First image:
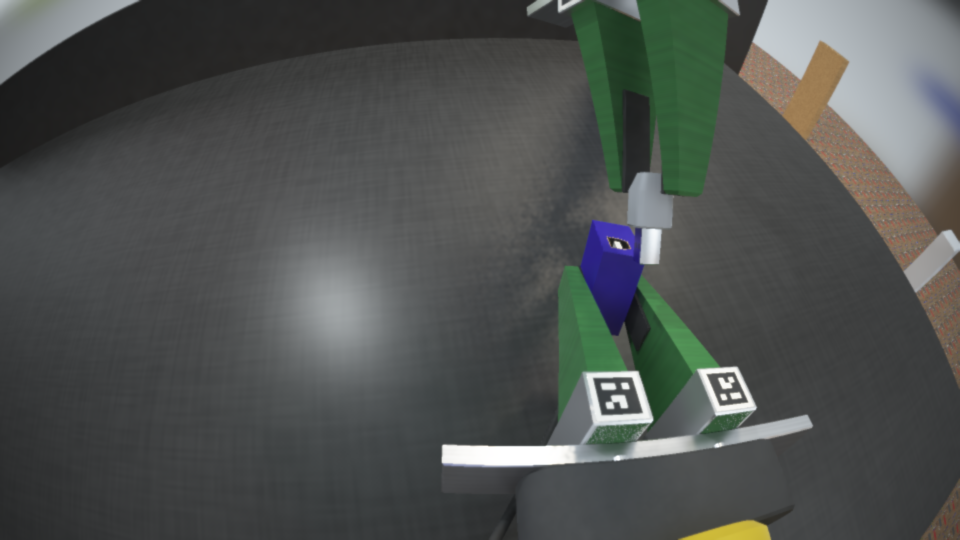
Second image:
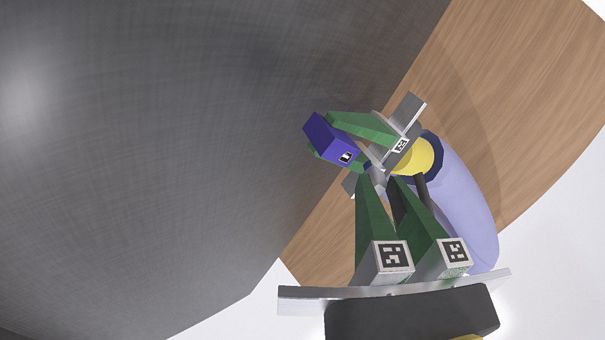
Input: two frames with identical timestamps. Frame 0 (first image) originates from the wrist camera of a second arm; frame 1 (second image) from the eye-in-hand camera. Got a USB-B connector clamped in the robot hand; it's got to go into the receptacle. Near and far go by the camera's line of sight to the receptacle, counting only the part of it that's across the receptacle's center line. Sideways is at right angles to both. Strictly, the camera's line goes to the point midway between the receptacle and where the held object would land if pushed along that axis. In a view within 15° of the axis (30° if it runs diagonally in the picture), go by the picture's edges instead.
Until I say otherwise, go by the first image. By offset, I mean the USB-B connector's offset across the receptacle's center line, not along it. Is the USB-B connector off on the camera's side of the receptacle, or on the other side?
the camera's side

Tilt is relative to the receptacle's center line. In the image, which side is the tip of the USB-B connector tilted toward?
Right

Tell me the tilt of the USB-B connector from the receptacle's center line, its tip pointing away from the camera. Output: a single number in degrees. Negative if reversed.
-16

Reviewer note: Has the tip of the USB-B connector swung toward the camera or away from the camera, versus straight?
The tip has swung 16° toward the camera.
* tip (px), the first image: (646, 262)
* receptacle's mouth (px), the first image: (619, 243)
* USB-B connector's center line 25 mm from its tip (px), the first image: (650, 188)
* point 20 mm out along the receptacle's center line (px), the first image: (632, 195)
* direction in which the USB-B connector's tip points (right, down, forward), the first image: [-0.02, 0.98, 0.19]
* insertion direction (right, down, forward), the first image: [-0.11, 0.85, 0.51]
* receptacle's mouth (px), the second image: (346, 157)
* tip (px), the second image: (369, 164)
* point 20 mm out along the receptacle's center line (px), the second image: (359, 175)
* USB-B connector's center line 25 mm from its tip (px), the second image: (376, 185)
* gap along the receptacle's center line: 4.2 mm
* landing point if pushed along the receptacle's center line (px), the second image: (366, 160)
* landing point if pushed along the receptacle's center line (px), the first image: (642, 273)
